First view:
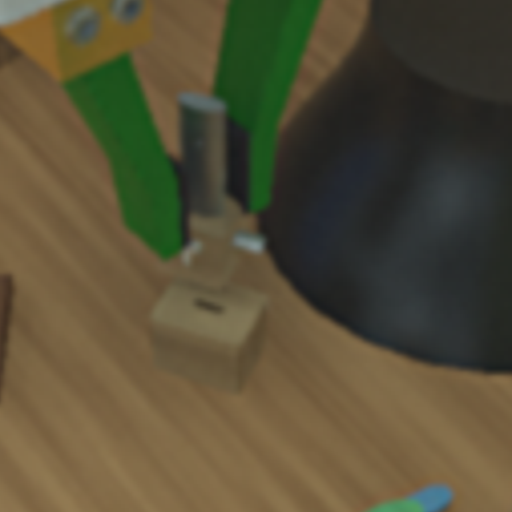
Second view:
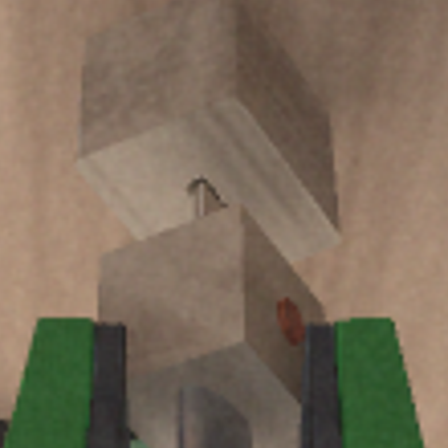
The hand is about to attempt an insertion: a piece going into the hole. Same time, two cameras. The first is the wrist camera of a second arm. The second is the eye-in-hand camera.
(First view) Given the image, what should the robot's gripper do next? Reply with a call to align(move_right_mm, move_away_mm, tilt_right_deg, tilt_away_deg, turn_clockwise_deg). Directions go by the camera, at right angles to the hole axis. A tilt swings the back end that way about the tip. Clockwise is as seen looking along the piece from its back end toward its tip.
align(1.5, -2.2, 0, 0, 0)
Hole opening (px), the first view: (209, 306)
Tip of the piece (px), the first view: (201, 289)
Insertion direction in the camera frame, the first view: [0.02, 0.61, 0.79]
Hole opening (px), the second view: (211, 204)
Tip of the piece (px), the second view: (213, 204)
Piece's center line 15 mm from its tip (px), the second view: (215, 348)
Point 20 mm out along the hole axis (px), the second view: (213, 395)
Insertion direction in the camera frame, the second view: [0.03, -0.60, 0.80]
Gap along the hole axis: 3 mm
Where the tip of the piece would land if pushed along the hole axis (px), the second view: (213, 181)
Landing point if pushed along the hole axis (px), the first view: (201, 298)
